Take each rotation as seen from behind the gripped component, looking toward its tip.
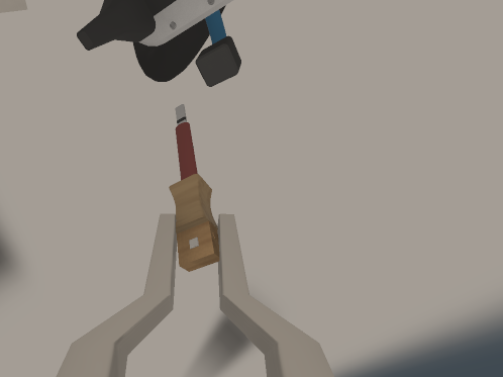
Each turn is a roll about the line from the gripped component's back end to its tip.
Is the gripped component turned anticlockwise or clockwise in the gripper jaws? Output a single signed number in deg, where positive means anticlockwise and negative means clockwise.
29.8
